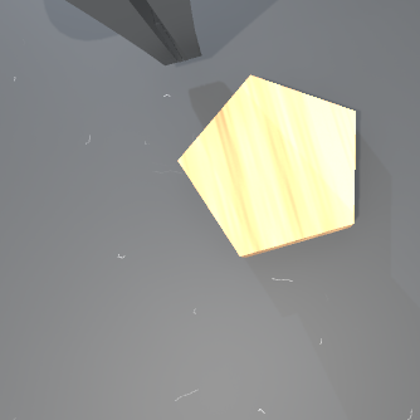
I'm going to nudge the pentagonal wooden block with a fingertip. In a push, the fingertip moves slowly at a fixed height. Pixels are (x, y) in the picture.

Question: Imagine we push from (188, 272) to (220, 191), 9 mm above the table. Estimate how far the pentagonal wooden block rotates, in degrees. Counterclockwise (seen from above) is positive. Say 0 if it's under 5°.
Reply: -15
